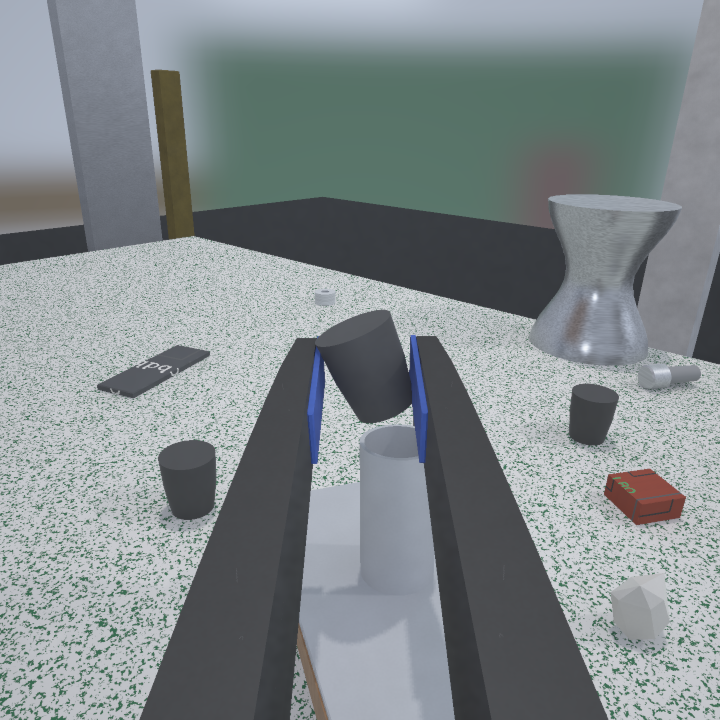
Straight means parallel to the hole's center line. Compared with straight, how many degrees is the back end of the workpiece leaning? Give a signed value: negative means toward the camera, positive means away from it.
-2°

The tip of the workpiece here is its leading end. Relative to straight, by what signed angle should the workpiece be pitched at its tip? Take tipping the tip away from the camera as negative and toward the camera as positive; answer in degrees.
+2°

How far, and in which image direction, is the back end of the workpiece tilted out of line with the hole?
22° to the left

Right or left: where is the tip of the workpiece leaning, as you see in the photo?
right

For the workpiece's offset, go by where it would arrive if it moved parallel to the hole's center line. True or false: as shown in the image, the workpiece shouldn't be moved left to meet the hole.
True

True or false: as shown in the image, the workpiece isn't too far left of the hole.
False

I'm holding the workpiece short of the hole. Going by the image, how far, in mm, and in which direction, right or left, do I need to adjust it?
4.4 mm, right

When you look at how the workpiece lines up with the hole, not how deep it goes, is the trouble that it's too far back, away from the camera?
No

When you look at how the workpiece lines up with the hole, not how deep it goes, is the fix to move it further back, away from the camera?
Yes
